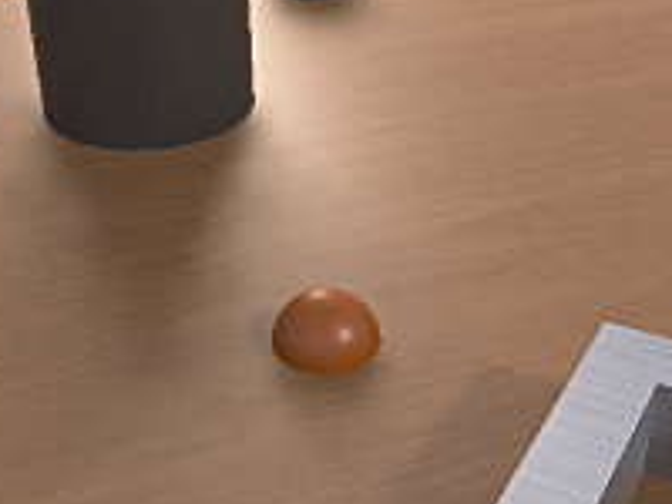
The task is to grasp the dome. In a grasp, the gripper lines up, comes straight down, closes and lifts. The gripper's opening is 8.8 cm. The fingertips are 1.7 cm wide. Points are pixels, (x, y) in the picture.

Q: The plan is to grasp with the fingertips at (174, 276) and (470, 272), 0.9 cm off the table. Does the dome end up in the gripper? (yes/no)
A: no
